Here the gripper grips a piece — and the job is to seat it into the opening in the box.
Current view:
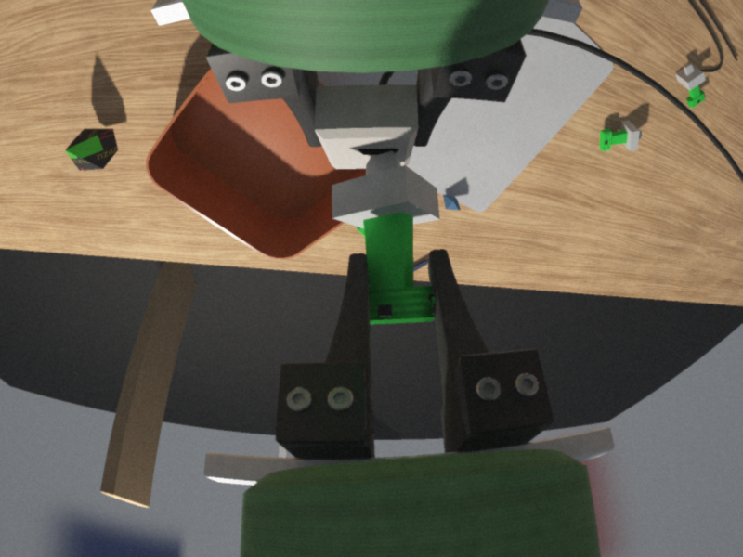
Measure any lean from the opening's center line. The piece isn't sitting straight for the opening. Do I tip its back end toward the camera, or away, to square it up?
Away

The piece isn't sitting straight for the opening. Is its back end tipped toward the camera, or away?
Toward

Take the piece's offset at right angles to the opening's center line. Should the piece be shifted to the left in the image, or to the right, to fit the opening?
It should be shifted to the left.

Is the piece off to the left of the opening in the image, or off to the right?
It's off to the right.

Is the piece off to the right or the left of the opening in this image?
The right

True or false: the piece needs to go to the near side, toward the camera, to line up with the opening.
True

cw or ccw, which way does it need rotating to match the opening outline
cw

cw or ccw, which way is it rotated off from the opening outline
ccw

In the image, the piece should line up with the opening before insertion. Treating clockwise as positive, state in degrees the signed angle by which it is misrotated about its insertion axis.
-30°

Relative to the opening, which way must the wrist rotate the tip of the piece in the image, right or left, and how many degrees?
Right, 2 degrees
